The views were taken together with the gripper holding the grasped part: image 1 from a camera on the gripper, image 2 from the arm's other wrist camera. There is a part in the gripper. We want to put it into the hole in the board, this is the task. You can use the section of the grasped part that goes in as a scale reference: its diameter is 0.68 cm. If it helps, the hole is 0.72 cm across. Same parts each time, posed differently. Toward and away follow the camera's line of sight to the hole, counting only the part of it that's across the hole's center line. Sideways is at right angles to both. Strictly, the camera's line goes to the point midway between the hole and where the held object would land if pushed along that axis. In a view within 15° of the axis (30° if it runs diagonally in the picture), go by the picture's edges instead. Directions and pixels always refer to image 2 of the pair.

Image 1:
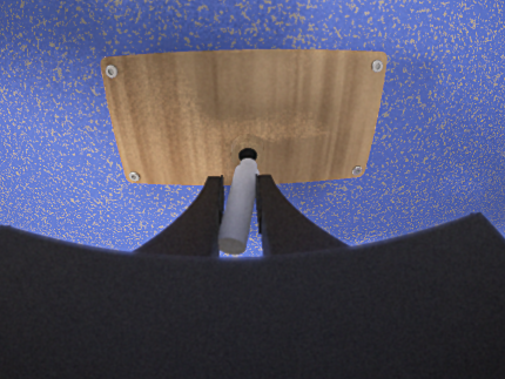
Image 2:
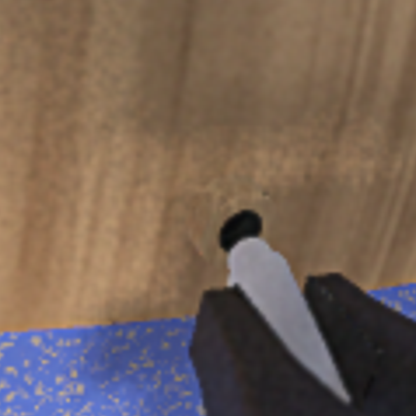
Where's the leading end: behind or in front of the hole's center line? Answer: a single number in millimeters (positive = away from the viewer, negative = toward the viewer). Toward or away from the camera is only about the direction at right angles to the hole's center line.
1
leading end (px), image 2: (248, 256)

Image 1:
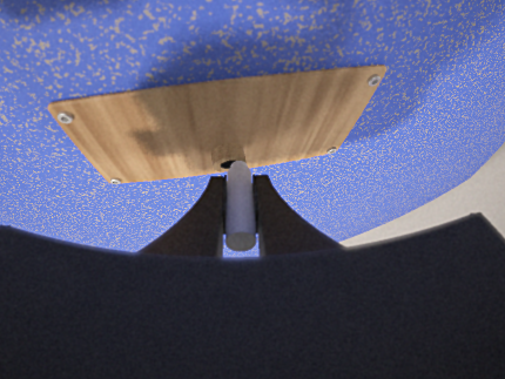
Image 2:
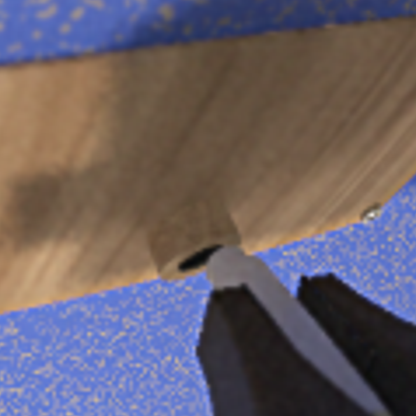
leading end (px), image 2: (225, 264)
